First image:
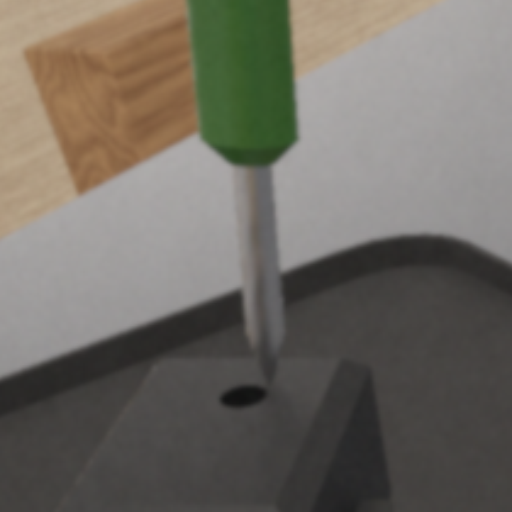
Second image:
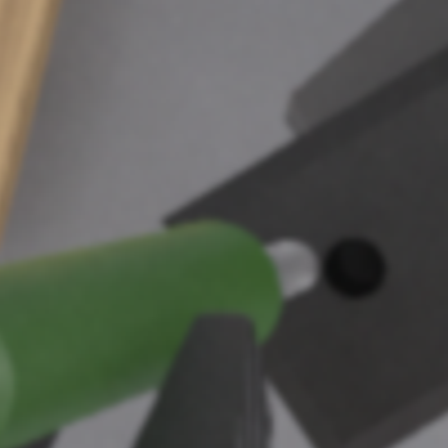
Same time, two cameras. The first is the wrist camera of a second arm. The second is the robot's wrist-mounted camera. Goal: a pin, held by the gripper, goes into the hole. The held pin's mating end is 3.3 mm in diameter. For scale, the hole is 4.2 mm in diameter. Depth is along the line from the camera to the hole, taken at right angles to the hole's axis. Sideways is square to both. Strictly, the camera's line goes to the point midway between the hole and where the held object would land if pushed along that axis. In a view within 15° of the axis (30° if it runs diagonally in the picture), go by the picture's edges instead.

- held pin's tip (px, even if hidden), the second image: (311, 261)
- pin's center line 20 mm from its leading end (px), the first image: (251, 161)
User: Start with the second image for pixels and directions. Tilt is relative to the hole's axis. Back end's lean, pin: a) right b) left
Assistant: b
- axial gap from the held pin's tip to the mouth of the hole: 0 mm
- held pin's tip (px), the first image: (270, 382)
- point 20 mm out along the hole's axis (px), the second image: (327, 292)
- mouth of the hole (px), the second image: (354, 268)
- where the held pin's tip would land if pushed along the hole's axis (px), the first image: (270, 384)
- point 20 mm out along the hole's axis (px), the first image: (194, 183)
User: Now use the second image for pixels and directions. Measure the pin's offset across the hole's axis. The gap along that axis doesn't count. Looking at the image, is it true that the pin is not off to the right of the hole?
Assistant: Yes
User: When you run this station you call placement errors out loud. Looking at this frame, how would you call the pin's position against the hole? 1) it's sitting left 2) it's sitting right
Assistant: 1
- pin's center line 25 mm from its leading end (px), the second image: (196, 296)
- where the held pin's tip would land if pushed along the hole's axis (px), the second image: (311, 261)
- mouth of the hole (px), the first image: (243, 396)
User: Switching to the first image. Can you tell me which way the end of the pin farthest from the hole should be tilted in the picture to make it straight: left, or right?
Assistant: Left
